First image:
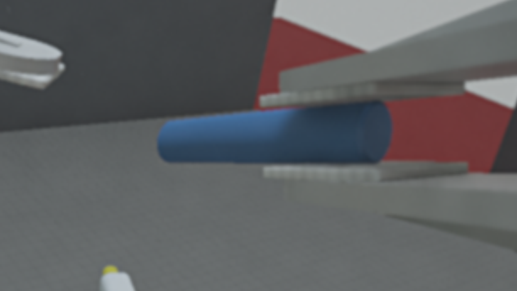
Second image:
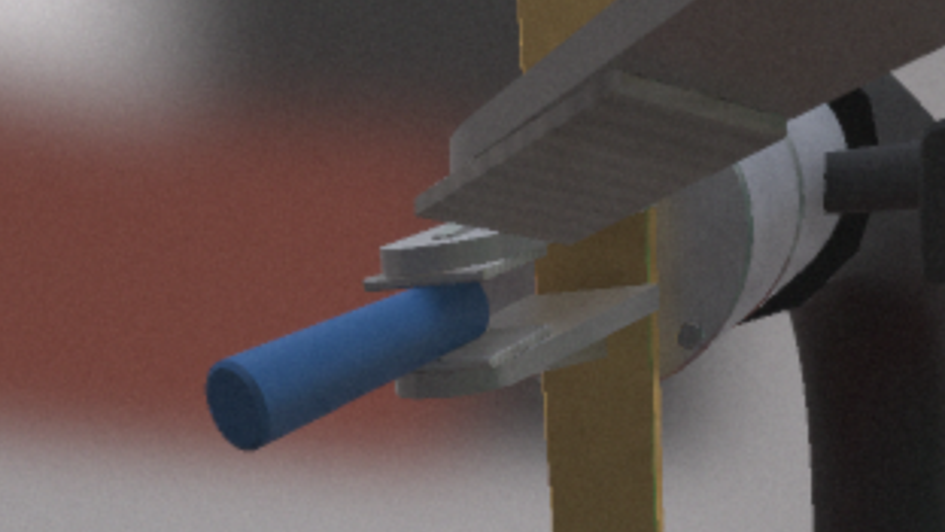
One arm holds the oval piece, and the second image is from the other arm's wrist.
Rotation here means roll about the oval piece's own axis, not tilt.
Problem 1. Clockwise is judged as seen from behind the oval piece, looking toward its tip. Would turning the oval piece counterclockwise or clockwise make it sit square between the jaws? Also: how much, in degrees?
Counterclockwise, 15.5 degrees
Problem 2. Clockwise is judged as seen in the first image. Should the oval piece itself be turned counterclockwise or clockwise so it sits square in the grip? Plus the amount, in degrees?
Counterclockwise, 15.5 degrees
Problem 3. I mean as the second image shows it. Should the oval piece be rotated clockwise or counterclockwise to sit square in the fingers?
Clockwise
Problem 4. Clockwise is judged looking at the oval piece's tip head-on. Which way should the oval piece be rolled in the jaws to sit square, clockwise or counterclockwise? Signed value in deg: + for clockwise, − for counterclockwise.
15.5
